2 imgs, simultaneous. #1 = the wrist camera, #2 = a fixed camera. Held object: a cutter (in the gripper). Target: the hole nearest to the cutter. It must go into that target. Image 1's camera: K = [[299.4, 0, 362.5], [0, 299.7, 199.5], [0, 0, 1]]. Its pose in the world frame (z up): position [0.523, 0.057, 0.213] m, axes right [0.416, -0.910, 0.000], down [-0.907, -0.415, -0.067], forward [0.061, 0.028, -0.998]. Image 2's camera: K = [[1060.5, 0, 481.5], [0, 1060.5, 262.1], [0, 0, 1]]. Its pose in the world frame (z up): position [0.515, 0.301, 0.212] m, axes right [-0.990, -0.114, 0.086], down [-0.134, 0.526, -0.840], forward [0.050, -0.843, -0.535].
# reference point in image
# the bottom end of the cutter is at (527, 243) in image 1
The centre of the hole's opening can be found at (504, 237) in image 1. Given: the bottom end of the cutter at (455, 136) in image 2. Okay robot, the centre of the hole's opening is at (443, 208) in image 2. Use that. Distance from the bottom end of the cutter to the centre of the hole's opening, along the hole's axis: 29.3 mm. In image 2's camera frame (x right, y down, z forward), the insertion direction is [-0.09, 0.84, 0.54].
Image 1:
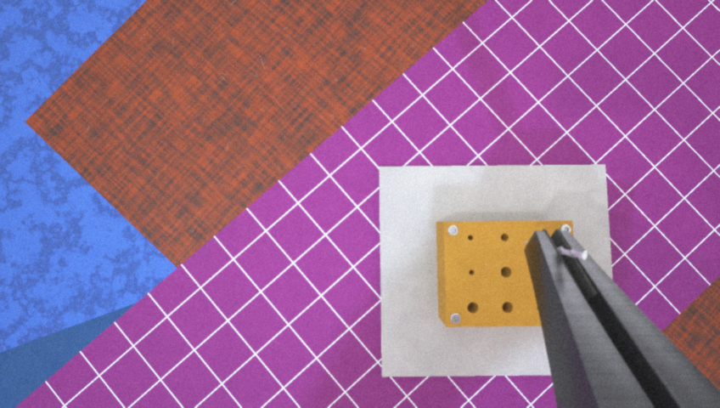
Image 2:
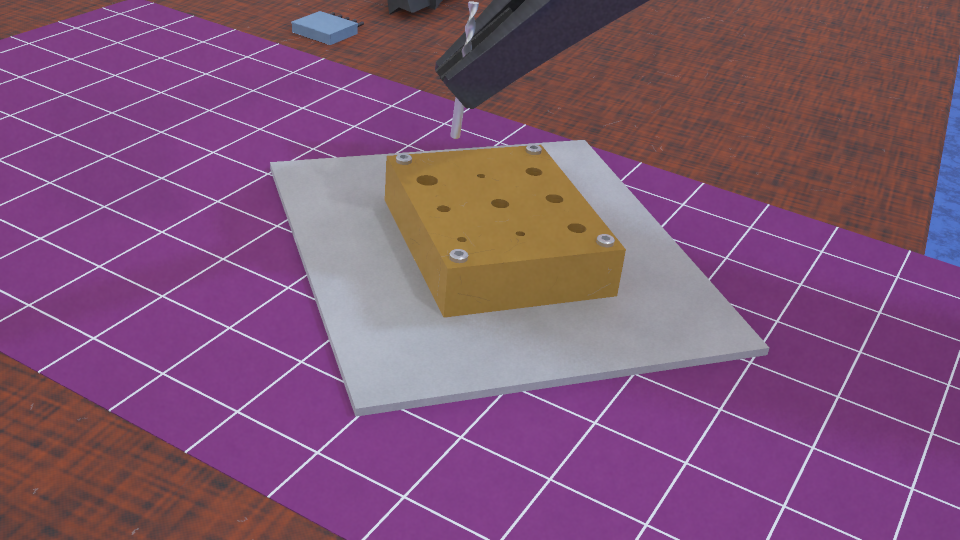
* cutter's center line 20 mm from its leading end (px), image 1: (545, 247)
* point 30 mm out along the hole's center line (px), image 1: (531, 240)
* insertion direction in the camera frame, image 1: [0.00, 0.07, 1.00]
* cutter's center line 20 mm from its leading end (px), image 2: (462, 86)
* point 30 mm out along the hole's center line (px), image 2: (449, 132)
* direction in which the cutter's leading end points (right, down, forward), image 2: [-0.13, 0.77, 0.63]
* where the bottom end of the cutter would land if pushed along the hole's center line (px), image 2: (449, 210)
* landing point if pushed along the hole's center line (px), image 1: (502, 239)

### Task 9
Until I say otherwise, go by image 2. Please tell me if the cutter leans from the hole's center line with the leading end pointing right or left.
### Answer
left

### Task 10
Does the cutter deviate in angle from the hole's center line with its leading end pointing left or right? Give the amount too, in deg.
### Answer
3° left

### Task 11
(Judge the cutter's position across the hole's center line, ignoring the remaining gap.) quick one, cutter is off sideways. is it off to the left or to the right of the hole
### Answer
to the right

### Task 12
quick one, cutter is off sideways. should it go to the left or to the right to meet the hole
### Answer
to the left

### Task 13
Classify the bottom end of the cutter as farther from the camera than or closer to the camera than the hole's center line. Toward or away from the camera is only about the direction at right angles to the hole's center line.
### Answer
closer

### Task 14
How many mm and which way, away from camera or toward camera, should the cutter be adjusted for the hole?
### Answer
1.1 mm away from the camera.

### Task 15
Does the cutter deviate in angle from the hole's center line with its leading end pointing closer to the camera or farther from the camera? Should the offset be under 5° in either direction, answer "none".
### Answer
farther

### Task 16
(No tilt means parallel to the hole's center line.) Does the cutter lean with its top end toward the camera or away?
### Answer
toward

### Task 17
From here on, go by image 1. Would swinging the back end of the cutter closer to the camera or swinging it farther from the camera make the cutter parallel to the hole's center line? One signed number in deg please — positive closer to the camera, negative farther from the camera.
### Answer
-7
